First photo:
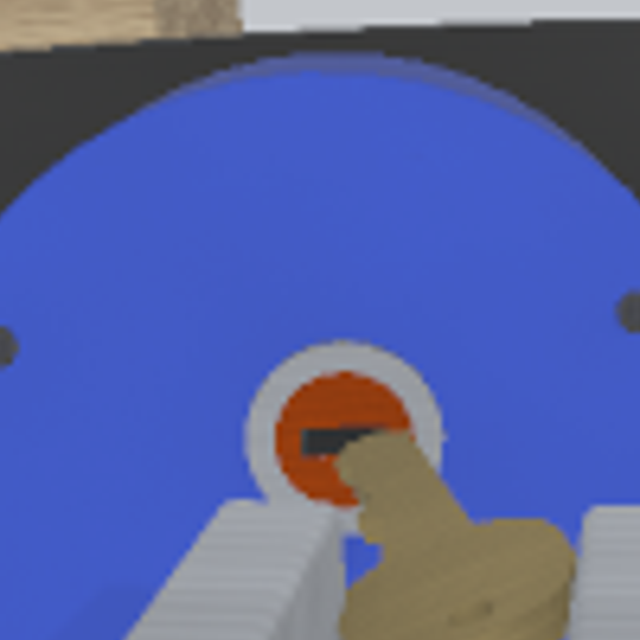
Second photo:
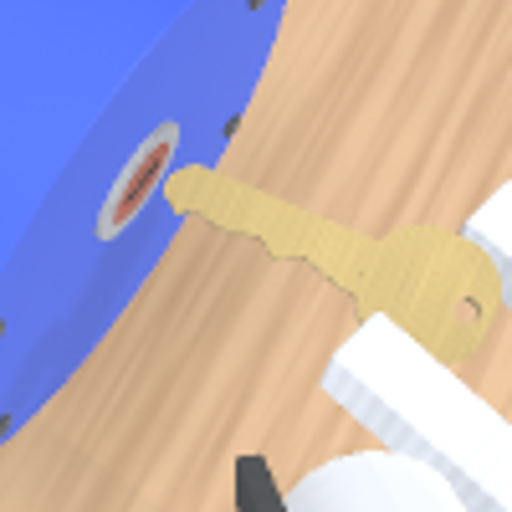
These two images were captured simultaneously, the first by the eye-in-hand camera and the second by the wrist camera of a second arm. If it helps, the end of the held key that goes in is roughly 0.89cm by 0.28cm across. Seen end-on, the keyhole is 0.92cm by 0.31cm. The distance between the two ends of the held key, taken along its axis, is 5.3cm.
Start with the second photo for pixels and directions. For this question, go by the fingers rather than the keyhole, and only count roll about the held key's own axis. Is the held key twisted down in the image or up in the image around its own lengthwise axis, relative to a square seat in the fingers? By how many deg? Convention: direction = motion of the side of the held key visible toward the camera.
Down, 18°
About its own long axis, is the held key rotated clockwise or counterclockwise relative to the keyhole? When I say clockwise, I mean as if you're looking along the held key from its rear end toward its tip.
Counterclockwise
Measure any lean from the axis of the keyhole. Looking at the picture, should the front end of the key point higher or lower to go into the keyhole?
higher
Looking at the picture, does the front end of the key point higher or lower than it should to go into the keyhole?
lower
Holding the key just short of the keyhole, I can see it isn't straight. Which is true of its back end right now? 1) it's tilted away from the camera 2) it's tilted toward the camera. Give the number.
1
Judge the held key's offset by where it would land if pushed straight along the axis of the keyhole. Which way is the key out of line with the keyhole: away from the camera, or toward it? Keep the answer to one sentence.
It is out of line away from the camera.
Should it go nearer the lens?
Yes
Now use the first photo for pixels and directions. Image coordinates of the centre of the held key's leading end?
(366, 449)
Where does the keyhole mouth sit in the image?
(344, 440)
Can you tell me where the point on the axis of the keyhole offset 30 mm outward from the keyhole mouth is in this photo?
(336, 532)
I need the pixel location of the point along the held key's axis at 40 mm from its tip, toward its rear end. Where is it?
(453, 592)
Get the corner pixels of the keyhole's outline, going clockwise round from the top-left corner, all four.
(300, 429), (386, 424), (388, 452), (302, 457)
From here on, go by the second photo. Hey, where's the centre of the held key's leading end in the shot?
(166, 183)
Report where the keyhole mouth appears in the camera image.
(141, 183)
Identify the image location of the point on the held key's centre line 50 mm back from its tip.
(474, 316)
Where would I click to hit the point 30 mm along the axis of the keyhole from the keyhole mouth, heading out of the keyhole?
(307, 289)
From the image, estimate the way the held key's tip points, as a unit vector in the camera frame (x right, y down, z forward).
[-0.91, -0.40, 0.15]
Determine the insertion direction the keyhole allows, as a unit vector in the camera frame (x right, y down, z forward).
[-0.81, -0.53, 0.25]
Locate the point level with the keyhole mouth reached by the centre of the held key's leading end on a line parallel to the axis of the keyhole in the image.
(150, 172)
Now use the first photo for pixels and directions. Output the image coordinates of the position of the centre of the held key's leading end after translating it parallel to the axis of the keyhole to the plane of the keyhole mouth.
(366, 441)
